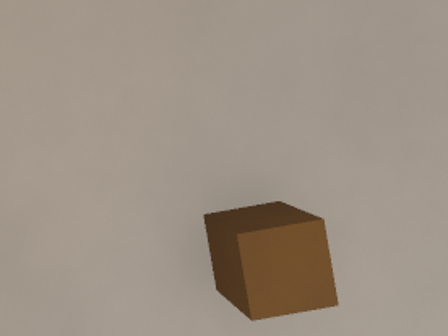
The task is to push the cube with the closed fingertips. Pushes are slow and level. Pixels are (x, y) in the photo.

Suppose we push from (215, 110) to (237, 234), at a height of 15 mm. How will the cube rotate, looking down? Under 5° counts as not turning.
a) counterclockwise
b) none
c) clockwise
a
